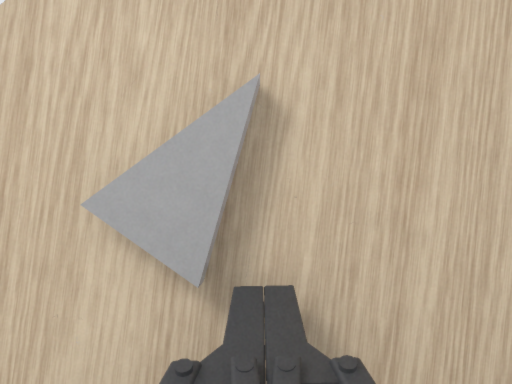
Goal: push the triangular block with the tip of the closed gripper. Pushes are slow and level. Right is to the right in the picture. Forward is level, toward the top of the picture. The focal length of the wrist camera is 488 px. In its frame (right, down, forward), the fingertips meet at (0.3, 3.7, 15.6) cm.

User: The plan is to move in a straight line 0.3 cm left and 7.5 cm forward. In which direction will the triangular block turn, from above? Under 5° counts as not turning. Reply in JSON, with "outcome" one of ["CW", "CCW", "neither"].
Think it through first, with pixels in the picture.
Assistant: The push goes from (264, 308) to (255, 76).
In the picture, it goes mostly up.
The center of mass is at (182, 189).
The push's line passes right of the center of mass.
Pushing up, right of the center of mass, turns it counterclockwise.
Answer: {"outcome": "CCW"}

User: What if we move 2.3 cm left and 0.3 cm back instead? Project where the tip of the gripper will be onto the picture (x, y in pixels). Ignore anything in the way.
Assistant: (192, 316)

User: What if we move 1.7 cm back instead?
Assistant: (264, 361)

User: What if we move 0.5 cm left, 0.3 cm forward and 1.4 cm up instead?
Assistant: (245, 306)
